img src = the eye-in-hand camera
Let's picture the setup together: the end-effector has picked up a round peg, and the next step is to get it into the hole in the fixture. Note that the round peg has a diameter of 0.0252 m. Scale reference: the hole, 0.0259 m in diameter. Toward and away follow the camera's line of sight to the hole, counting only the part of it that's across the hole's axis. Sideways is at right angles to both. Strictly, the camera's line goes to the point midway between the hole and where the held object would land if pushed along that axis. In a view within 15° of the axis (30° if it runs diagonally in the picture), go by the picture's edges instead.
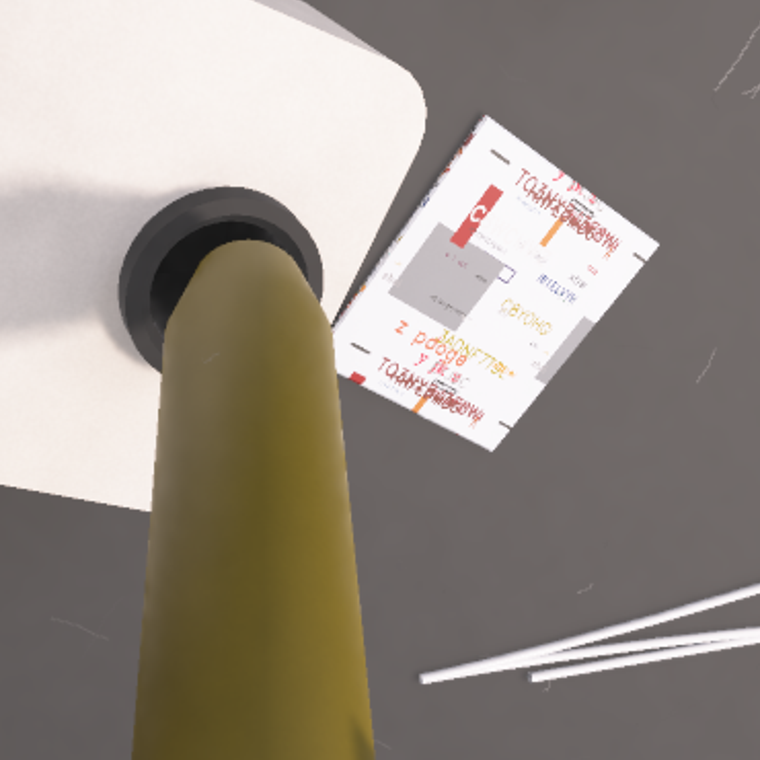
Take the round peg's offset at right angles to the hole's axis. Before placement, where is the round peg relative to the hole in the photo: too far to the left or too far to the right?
It's too far to the right.
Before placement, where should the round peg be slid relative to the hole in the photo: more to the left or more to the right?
It should be slid more to the left.
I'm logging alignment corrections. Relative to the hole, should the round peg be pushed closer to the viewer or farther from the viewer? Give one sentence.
It should be pushed farther from the viewer.
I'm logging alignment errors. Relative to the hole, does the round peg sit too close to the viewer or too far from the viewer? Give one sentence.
It sits too close to the viewer.
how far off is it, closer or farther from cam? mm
closer, 6 mm
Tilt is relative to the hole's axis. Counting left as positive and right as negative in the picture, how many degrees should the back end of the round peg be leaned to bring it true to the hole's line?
-19°
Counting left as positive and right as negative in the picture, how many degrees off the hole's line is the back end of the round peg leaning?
19°
